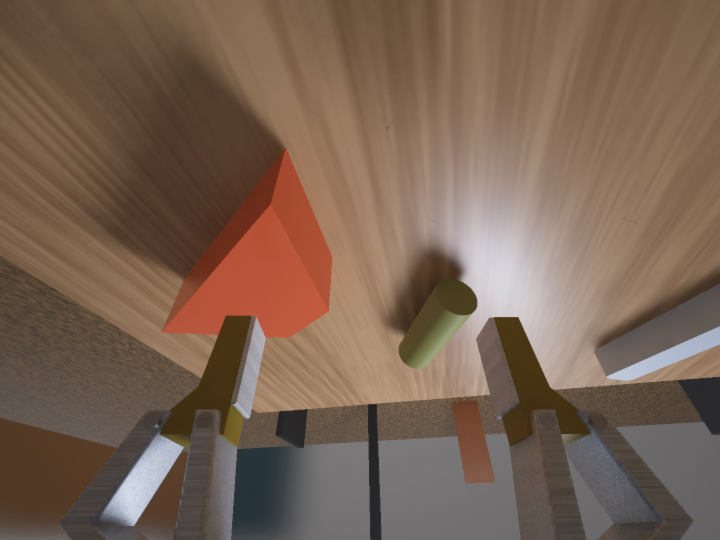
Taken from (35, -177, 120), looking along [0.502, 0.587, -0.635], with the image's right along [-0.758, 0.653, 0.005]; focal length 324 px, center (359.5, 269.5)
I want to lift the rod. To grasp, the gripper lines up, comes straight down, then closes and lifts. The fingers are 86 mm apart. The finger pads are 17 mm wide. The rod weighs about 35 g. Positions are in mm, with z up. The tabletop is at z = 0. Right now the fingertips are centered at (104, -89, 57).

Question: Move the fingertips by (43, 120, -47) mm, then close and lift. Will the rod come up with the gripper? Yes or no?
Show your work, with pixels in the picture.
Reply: Open fingertips: (369, 350) and (481, 350)
Their height above the table: 11 mm
Way in: clear.
The fingers overlap it by 15 mm from their tips.
Width at the pads: 26 mm
Once gripped, the pads press on it head-on.
Weight: about 35 g
Center of mass: (432, 328), 36 mm horizontally from the middle of where it's gripped
The pads can hold that.
Answer: Yes

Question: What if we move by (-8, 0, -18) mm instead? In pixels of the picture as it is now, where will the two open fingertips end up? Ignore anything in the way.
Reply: (280, 283) and (489, 284)

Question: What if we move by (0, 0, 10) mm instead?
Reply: (256, 351) and (488, 352)

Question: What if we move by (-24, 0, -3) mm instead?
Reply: (303, 298) and (542, 299)
